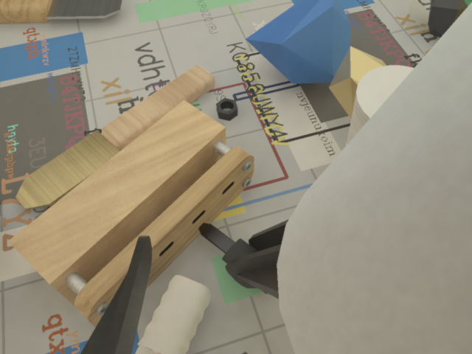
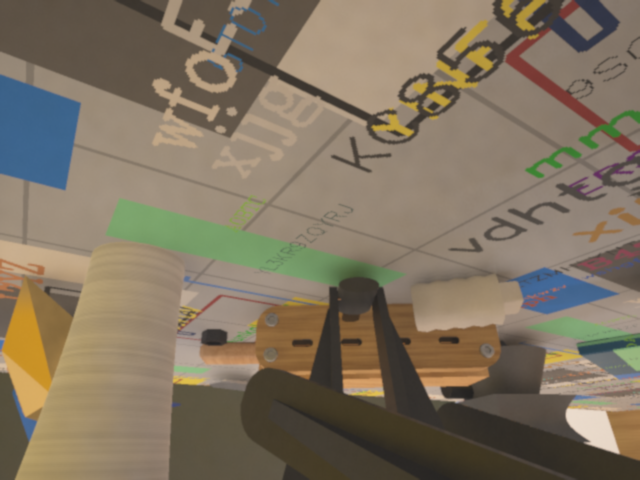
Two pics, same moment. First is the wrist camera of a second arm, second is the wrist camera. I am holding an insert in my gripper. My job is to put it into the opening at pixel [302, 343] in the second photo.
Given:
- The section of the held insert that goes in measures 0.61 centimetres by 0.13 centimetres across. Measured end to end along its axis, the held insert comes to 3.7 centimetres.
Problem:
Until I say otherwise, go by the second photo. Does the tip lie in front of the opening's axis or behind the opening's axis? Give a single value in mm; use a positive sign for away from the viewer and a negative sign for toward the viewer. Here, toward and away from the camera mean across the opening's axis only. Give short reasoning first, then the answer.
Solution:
The second photo: tip at (349, 321), opening at (302, 343)
The first photo: tip at (201, 225), opening at (228, 187)
Let g be the gap along the axis, d the offset away from the second photo's camera, and s the offset to the right in the second photo
s ≈ 15.6 mm
In the second photo it looks 6.0 mm out along the axis: 0.24 g + 0.95 d - 0.22 s = 6.0
In the first photo it looks 0.1 mm out along the axis: 0.93 g + 0.3 d - 0.2 s = 0.1
Solving: g = 0.3 mm, d = 9.9 mm
=> 9.9
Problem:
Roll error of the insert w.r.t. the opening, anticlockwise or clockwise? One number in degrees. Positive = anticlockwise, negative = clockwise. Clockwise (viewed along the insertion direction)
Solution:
-1
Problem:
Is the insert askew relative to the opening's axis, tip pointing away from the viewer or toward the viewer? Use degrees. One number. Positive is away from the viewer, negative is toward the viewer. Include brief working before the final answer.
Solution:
Tip at (349, 321)
30 mm back along its center line: (356, 292)
If it were straight, that would be at (358, 291)
The difference has a component of 1.6 px toward the viewer
At about 3.22 px/mm, that's 1.6 / 3.22 = 0.5 mm
Its back end leans asin(0.5 / 30) = 1° that way, so its tip points away from the viewer
=> 1
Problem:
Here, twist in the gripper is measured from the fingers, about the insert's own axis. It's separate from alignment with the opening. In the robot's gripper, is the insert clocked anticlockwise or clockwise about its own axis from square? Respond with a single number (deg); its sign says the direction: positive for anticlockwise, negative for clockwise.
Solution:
0
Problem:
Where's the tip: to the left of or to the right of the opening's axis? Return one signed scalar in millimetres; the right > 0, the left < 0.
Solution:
15.6
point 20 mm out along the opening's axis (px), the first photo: (267, 216)
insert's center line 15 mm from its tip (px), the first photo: (229, 247)
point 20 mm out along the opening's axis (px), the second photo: (301, 327)
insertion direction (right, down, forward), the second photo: [-0.01, 0.48, 0.88]
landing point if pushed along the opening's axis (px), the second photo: (349, 321)
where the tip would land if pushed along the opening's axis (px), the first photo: (200, 225)
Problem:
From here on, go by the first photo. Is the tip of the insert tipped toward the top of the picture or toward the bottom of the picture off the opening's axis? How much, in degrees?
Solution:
down, 1°
